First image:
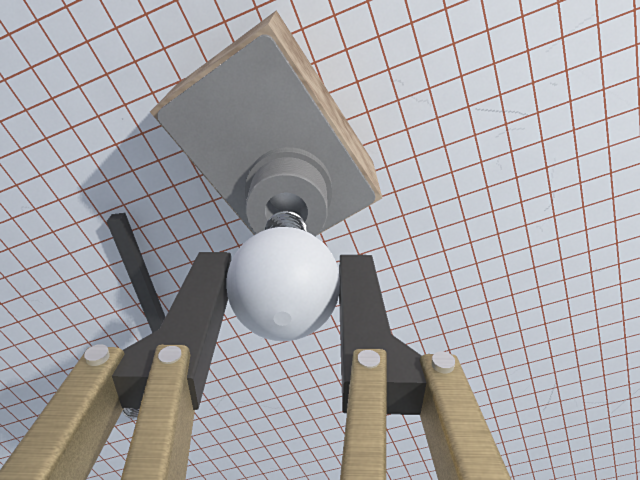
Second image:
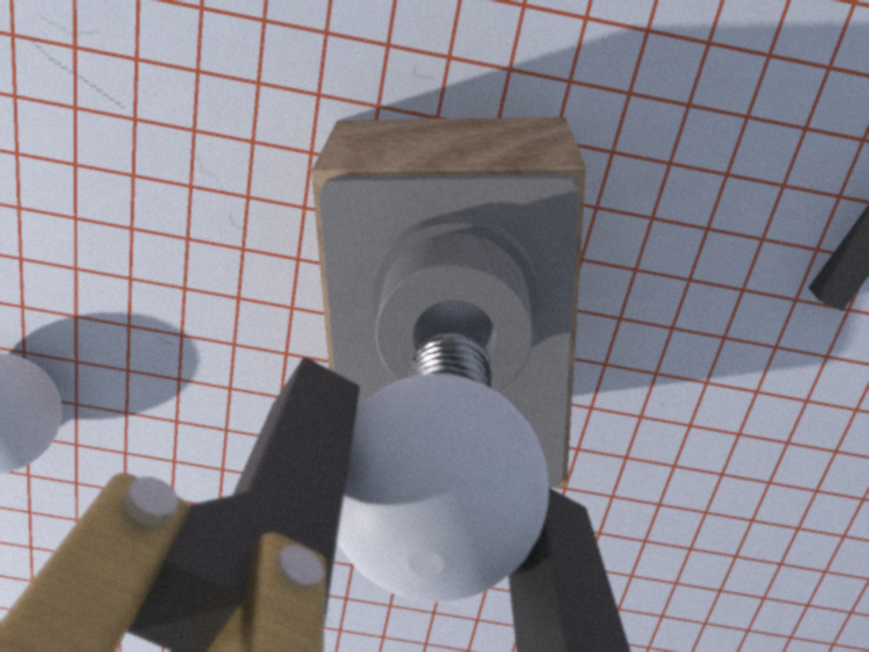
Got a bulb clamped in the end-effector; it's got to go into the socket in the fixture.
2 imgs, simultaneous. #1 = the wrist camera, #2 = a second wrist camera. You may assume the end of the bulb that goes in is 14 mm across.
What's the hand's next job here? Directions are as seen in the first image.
Tilt the bulb's tail end 3° farther from the camera, pivoting on its leading end. Then guide it straight in.

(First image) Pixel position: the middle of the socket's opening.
[286, 212]

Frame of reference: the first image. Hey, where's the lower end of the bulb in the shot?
[285, 228]

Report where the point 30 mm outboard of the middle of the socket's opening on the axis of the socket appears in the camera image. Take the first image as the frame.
[281, 259]

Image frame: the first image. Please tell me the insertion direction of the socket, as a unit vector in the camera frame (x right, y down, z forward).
[0.00, -0.52, 0.85]

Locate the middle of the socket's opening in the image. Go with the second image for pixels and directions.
[454, 337]

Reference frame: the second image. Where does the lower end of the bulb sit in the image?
[451, 367]

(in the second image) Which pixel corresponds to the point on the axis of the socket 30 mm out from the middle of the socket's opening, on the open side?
[451, 430]

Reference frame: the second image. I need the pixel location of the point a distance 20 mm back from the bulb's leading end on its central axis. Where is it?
[443, 435]

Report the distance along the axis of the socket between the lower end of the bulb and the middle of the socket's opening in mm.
11.4 mm

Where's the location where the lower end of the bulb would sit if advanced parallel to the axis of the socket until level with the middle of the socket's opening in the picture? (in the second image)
[452, 335]

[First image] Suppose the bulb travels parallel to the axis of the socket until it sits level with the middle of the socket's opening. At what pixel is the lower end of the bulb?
[287, 212]
